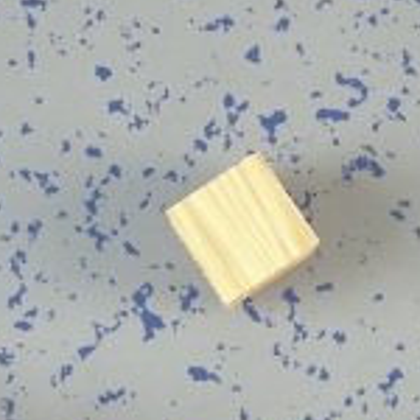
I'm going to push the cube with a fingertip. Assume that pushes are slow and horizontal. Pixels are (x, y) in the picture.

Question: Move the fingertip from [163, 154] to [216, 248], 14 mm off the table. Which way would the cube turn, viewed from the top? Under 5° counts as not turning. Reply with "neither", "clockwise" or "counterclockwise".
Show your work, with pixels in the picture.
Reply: In the picture, it goes mostly down.
The center of mass is at [242, 233].
The push's line passes left of the center of mass.
Pushing down, left of the center of mass, turns it counterclockwise.
Answer: counterclockwise
